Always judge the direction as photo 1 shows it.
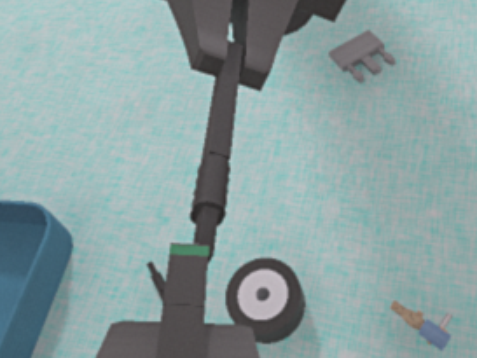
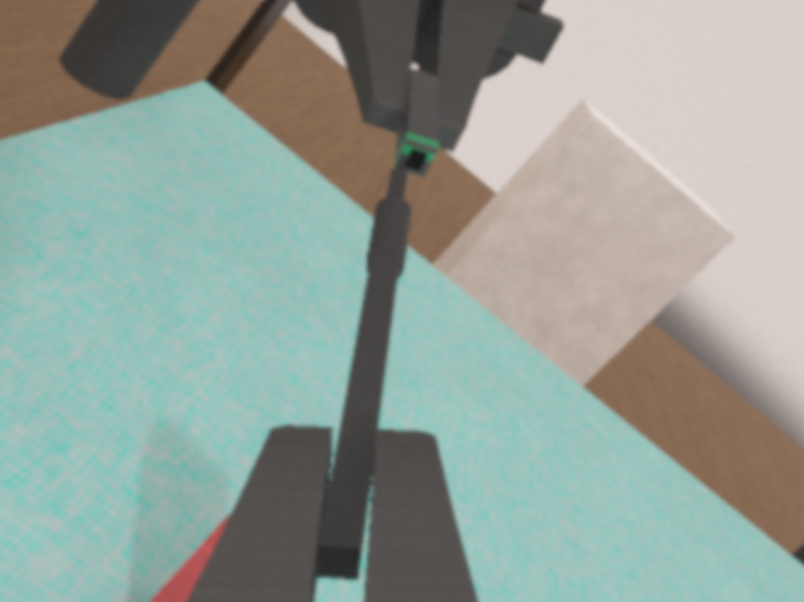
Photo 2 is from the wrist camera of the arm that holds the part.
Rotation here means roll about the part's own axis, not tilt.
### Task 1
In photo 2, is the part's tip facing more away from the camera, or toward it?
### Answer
away
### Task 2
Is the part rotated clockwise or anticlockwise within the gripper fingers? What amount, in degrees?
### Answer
0°
